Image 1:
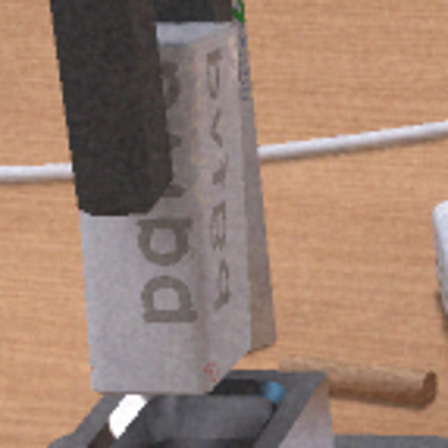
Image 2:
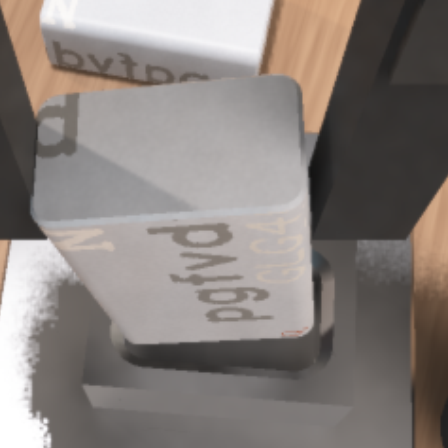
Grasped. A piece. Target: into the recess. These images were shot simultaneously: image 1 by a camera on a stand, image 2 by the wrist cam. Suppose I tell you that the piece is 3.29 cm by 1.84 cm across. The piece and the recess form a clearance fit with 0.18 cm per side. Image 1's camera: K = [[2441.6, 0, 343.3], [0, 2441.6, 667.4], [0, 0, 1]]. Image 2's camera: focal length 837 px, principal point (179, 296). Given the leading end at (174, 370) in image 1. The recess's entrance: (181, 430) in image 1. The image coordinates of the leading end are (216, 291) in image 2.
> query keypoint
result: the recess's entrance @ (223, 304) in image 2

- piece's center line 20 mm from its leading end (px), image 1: (166, 238)
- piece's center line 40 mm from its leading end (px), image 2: (178, 185)
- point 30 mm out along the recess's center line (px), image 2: (233, 242)
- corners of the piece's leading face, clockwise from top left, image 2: (128, 251), (306, 239), (311, 334), (126, 342)
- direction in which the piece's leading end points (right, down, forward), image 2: [0.16, 0.33, 0.93]
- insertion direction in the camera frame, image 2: [0.00, 0.32, 0.95]
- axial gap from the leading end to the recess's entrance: 9 mm
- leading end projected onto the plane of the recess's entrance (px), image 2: (214, 307)
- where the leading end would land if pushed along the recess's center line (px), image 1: (180, 425)
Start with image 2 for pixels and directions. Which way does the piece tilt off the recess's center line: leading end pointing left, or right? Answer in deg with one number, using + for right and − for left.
+10
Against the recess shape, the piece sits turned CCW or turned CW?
CCW
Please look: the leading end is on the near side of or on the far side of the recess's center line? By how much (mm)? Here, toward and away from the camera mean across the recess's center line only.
near side, 1 mm
